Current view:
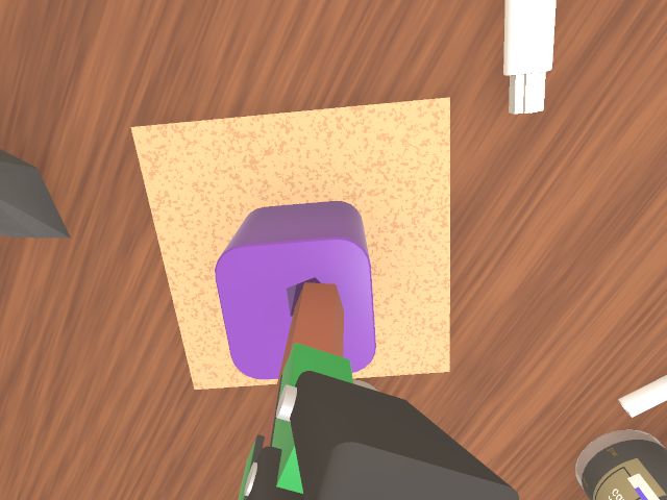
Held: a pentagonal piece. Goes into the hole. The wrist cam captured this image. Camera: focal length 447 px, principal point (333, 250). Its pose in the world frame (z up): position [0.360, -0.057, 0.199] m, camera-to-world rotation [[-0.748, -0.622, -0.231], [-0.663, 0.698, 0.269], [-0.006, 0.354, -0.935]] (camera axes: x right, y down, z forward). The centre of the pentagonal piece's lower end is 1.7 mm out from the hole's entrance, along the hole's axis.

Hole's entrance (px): (309, 300)
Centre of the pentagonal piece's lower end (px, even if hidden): (319, 301)
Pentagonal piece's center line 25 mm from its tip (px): (314, 340)
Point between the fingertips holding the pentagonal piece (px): (295, 414)
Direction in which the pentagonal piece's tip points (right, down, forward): [0.03, -0.36, 0.93]
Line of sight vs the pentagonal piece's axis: 27.7°
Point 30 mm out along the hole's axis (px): (304, 347)
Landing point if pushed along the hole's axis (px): (319, 299)

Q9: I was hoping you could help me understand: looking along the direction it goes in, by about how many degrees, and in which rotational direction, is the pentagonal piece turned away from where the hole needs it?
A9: 25.9° clockwise

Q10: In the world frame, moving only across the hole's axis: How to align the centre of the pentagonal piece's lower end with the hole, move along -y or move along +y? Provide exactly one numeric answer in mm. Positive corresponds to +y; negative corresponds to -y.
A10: 2.7

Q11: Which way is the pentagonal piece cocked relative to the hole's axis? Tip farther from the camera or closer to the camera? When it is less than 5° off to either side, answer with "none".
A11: none

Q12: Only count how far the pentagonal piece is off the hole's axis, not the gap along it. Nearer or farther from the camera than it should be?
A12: nearer

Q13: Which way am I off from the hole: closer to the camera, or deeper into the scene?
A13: Closer to the camera.

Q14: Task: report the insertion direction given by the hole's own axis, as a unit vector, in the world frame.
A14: [0.00, 0.00, -1.00]

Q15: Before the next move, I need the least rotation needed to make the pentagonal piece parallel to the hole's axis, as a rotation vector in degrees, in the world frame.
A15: [1, -1, 0]

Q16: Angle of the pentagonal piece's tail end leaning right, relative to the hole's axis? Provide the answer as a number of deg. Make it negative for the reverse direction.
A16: -1.3
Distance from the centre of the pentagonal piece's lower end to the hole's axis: 3.6 mm
